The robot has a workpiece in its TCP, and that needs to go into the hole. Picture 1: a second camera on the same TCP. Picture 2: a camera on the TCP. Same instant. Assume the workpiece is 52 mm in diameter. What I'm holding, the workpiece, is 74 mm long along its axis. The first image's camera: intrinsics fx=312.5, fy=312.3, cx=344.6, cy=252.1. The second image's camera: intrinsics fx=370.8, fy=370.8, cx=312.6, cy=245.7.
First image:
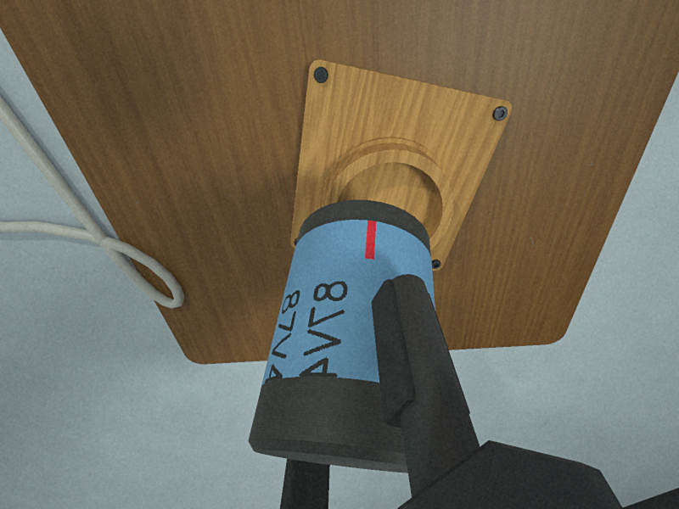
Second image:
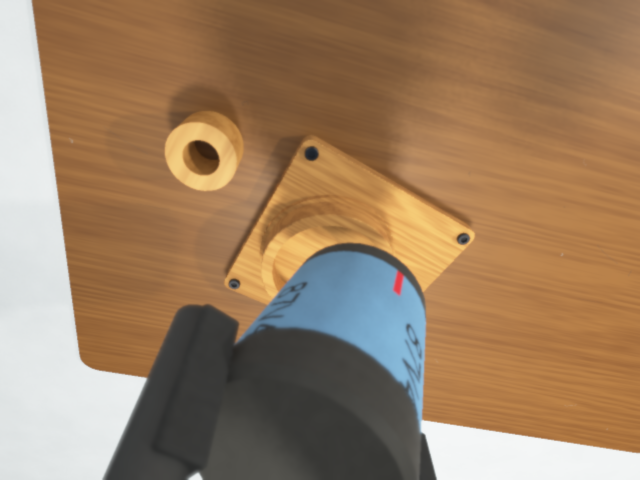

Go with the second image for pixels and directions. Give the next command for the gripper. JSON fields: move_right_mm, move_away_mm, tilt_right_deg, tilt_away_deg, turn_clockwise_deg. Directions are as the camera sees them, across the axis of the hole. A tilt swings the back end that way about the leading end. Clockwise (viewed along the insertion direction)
{"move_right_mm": -10.8, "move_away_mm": 11.1, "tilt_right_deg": 16, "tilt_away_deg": 15, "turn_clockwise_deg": 0}
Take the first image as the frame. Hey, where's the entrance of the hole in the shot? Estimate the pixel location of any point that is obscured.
(388, 215)
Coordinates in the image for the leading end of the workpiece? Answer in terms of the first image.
(363, 243)
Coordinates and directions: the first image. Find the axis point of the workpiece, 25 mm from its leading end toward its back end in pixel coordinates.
(358, 298)
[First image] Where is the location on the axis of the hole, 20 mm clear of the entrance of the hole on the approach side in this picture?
(393, 235)
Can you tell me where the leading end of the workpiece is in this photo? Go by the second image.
(356, 304)
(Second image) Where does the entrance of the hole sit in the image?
(328, 274)
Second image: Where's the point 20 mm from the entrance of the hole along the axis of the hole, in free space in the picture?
(329, 301)
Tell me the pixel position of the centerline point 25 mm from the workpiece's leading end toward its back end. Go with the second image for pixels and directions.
(341, 340)
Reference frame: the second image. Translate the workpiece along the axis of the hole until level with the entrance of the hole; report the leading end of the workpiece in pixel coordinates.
(348, 253)
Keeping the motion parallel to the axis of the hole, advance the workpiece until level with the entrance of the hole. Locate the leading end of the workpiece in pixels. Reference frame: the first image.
(359, 206)
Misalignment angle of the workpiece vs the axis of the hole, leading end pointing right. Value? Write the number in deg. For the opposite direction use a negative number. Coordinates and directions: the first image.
10
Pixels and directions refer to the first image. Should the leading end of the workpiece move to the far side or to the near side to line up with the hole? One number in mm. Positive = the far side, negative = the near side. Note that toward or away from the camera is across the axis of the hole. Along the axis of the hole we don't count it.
8
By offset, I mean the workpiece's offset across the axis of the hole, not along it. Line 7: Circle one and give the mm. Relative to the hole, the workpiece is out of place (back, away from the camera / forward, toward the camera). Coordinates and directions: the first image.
Forward, toward the camera, 8 mm
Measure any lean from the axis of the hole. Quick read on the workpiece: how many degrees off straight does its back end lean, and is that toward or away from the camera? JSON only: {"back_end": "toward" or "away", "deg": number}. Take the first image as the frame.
{"back_end": "away", "deg": 19}
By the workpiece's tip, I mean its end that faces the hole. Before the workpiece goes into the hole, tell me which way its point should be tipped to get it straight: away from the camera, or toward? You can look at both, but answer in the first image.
Away
